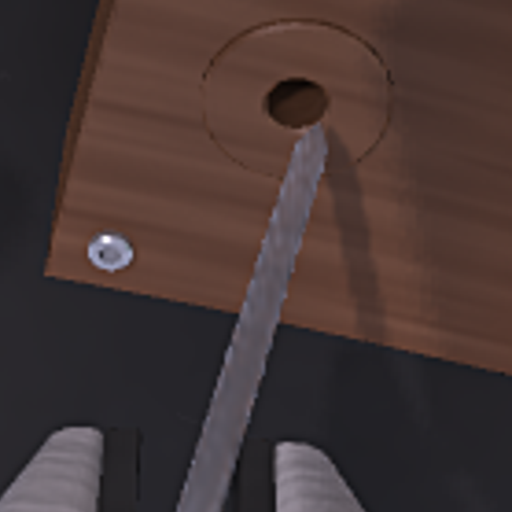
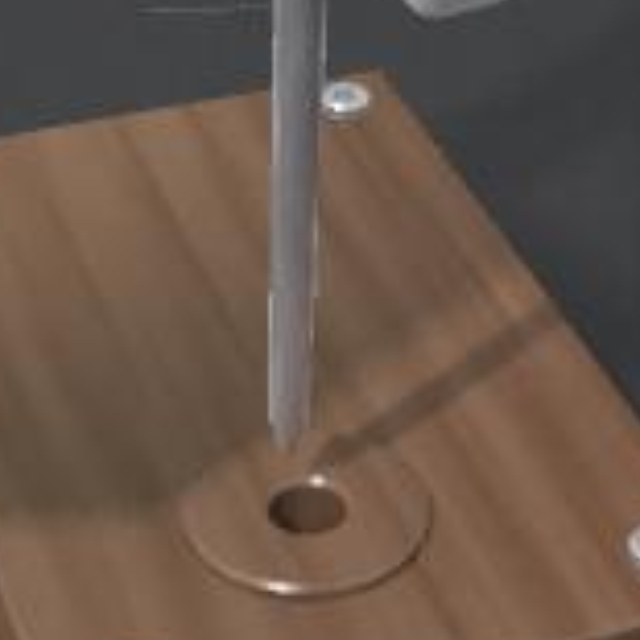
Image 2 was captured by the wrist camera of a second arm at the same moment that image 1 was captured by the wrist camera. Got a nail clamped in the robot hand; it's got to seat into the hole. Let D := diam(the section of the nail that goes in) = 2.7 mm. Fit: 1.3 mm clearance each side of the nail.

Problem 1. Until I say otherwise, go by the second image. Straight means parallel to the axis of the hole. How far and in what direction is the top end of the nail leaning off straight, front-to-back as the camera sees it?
11° toward the camera
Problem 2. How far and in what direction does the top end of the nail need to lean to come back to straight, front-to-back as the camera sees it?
11° away from the camera
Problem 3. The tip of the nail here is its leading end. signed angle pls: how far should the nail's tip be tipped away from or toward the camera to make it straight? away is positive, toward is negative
-11°
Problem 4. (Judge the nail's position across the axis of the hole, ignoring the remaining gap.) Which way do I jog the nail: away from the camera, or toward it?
toward
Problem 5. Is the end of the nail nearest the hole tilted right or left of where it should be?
left
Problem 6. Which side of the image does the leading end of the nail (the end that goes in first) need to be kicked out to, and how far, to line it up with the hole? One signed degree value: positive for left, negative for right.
-4°
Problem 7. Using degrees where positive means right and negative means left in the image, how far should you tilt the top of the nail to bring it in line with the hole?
-4°
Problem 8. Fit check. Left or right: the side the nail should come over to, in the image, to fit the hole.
Right
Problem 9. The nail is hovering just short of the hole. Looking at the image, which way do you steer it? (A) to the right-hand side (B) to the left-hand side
A
